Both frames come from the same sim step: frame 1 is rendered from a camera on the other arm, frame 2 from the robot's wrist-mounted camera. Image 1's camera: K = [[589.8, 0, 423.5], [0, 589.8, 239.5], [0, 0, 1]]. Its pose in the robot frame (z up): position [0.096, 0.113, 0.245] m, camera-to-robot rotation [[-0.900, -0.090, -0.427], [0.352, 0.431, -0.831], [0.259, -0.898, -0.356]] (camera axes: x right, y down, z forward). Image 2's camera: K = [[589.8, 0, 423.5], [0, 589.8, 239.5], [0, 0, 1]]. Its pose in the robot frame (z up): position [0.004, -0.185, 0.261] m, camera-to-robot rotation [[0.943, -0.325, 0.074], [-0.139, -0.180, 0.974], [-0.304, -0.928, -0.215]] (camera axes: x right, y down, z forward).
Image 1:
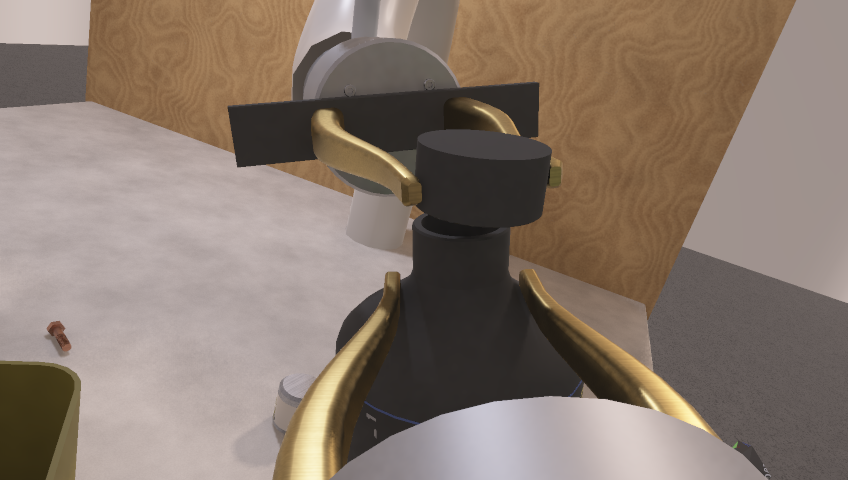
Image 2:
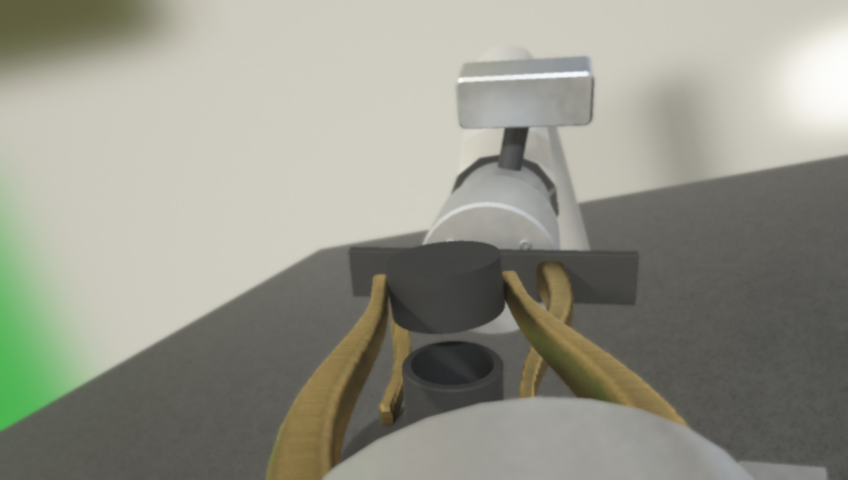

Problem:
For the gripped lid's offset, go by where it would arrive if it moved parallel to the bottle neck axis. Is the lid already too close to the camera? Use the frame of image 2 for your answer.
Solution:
No
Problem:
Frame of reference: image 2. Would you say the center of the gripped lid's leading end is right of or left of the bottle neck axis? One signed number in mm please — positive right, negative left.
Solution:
-0.5
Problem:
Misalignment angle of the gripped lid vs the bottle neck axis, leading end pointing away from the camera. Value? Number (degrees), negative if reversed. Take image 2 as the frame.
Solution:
-1
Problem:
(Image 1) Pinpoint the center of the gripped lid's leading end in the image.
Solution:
(477, 205)
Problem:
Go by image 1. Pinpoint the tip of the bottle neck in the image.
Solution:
(461, 222)
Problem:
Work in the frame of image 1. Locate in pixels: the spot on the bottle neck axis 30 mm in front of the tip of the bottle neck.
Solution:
(462, 119)
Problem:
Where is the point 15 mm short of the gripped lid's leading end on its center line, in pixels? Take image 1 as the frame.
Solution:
(483, 149)
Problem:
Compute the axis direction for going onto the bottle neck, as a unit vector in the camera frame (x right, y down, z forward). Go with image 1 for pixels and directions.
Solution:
[0.01, 0.93, 0.36]
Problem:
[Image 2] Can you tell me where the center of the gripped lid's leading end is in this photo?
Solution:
(448, 309)
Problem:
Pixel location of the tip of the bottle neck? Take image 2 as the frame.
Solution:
(452, 363)
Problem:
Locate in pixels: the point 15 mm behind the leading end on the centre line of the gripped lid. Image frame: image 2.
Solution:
(442, 263)
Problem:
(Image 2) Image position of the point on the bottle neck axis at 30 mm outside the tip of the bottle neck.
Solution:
(448, 263)
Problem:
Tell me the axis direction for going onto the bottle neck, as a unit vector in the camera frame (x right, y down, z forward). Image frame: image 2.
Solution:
[0.05, 0.96, 0.29]
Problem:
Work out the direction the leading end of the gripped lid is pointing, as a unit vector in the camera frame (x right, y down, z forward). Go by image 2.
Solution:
[0.12, 0.96, 0.27]
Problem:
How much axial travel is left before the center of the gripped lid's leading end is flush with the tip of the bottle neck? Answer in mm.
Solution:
9.9 mm
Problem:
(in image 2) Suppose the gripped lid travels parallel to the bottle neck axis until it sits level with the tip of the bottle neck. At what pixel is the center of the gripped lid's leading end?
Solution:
(449, 339)
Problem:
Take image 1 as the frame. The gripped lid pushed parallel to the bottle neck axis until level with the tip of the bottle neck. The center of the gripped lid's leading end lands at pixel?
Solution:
(476, 240)
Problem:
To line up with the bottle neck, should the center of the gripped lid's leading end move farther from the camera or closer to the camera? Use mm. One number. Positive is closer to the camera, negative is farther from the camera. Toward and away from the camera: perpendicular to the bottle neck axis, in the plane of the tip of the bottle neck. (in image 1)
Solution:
-14.3
